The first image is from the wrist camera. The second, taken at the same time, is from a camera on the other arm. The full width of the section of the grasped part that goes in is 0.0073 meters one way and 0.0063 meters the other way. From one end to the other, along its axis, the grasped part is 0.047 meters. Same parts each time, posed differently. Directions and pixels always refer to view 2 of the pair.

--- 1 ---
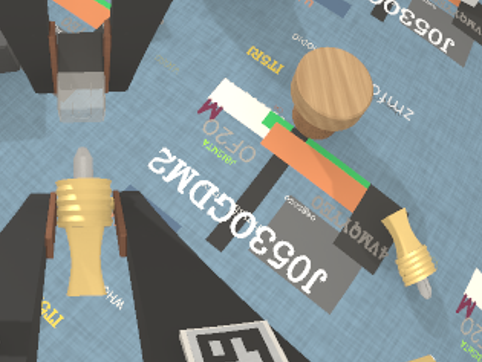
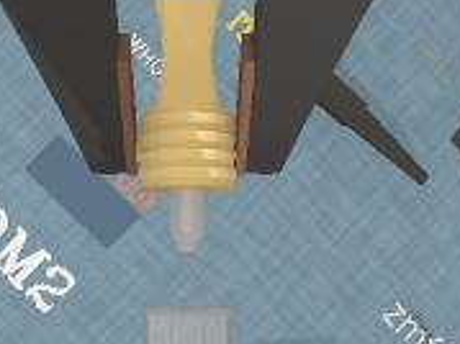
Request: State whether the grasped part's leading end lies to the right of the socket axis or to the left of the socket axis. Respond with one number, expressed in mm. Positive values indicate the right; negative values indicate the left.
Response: 0
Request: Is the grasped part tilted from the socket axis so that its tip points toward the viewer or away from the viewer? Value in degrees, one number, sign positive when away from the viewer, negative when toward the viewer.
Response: 0.0

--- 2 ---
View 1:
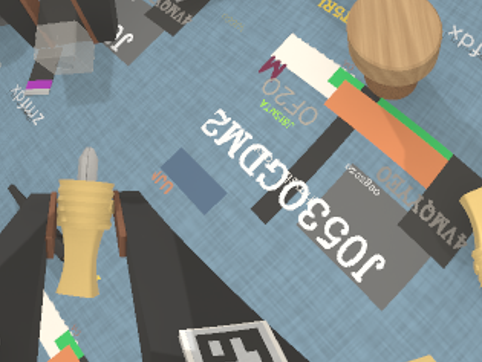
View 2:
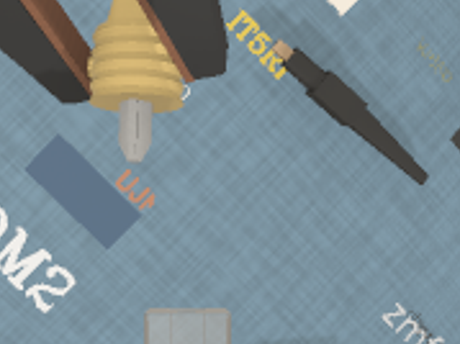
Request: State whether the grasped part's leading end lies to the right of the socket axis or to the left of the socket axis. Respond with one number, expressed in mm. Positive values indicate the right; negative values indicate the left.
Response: -10
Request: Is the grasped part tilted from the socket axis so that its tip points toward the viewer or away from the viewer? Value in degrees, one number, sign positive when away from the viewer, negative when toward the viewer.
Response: -1.2

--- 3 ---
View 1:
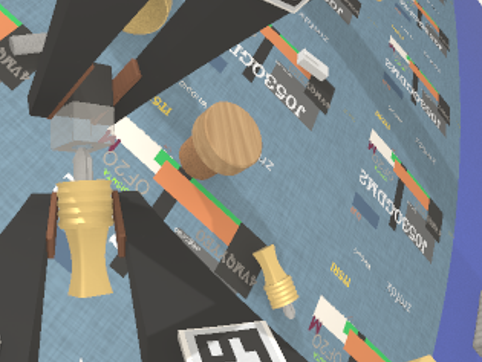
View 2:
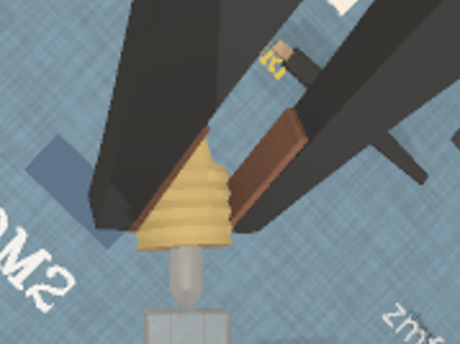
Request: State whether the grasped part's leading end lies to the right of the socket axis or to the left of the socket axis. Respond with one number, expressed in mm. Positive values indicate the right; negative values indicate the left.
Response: 0
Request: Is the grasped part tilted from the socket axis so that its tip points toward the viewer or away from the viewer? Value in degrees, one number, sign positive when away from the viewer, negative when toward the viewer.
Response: -2.0

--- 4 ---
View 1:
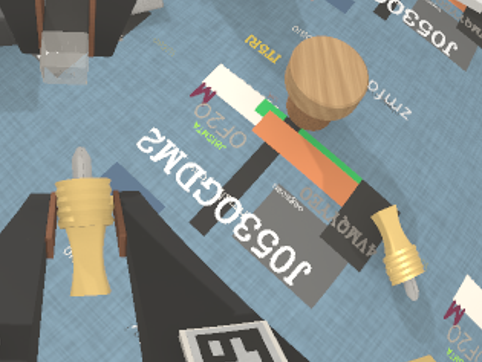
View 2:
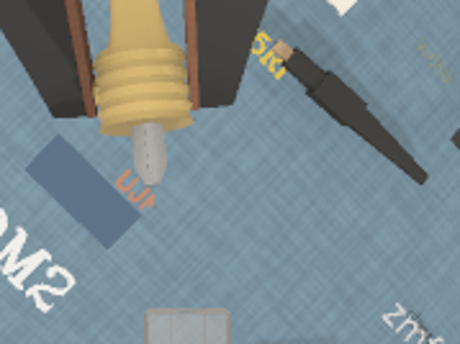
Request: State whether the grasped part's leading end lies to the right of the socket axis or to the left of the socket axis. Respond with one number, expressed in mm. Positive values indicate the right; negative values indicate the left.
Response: -6
